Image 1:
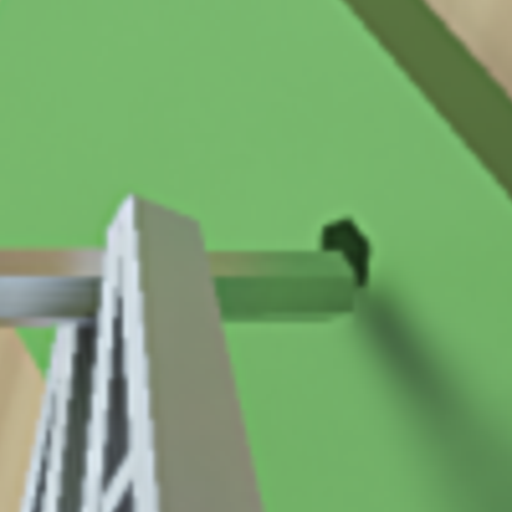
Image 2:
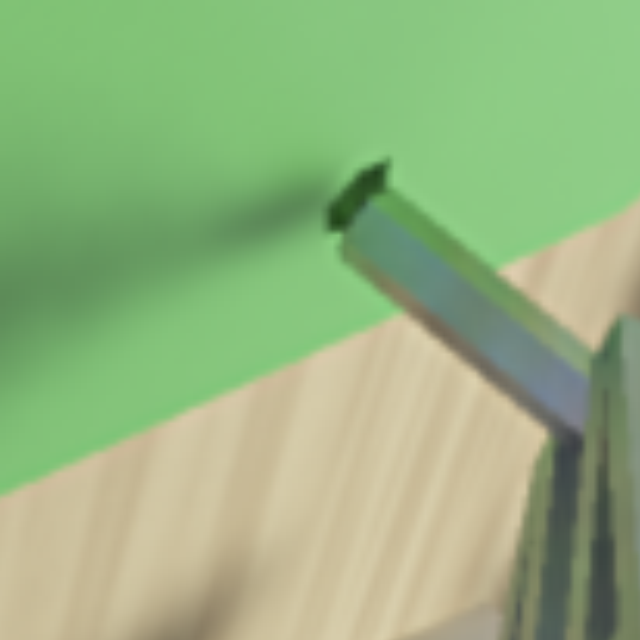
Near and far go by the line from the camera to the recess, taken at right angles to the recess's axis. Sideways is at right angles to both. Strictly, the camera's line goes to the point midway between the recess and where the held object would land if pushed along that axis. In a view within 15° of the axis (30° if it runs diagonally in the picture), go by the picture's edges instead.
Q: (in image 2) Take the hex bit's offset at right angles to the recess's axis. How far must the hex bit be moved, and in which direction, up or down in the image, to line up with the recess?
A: 0.7 mm up
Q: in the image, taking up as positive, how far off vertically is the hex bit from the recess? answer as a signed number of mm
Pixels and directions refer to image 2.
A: -0.7 mm
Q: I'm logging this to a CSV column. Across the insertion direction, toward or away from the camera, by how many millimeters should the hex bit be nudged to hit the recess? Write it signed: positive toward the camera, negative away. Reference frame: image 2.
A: -2.1
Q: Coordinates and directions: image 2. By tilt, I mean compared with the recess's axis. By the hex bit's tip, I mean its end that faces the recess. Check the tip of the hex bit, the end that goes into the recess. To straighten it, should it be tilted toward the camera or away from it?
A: Away from it
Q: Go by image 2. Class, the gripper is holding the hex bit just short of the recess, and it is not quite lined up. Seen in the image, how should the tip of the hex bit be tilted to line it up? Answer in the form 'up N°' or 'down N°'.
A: up 3°
